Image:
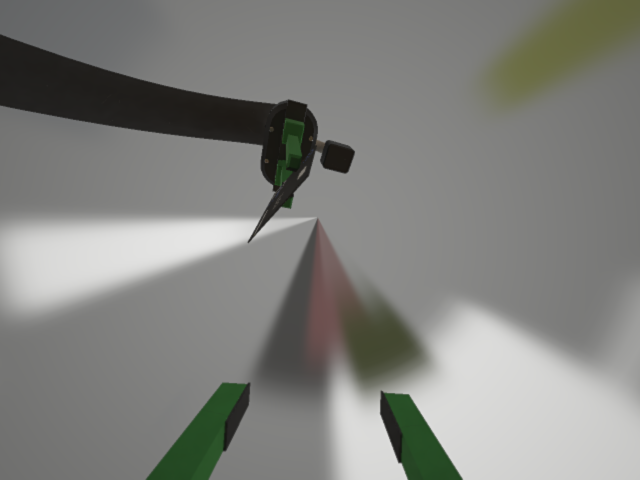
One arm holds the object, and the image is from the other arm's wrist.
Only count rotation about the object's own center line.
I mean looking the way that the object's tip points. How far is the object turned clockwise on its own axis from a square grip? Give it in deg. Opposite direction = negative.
-28

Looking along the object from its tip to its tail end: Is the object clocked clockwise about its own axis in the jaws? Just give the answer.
yes

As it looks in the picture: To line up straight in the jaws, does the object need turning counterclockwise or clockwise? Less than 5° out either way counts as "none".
counterclockwise

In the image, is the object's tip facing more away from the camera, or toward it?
toward
